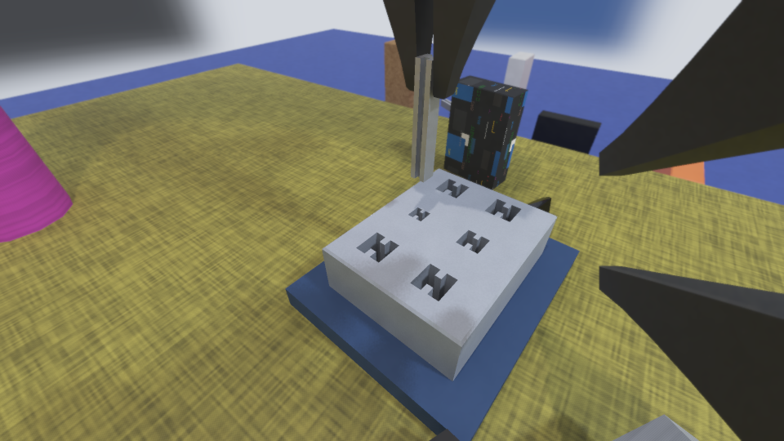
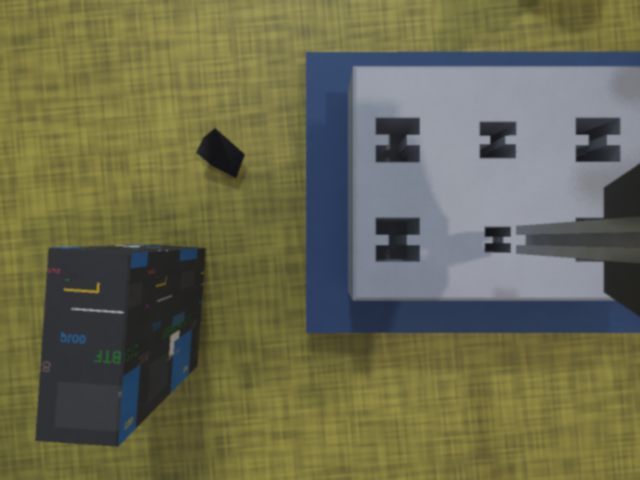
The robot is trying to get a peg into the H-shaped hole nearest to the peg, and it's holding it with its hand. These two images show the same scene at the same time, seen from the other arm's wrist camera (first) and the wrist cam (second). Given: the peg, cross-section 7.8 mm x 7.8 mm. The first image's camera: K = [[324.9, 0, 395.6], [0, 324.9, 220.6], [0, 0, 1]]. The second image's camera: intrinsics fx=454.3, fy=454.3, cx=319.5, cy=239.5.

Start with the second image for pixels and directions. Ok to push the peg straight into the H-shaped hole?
Yes. It's lined up and straight, so guide it straight in.
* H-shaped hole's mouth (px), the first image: (419, 214)
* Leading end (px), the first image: (421, 176)
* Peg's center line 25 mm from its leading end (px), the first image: (424, 127)
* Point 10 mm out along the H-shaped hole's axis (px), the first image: (420, 199)
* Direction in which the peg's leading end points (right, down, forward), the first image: [-0.01, 0.77, 0.64]
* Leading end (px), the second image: (530, 239)
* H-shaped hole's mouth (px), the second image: (497, 239)
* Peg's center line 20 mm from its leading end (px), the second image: (569, 239)
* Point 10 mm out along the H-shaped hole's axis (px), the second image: (510, 239)
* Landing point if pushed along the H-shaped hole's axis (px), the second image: (497, 239)
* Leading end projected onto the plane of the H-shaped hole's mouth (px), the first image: (419, 214)
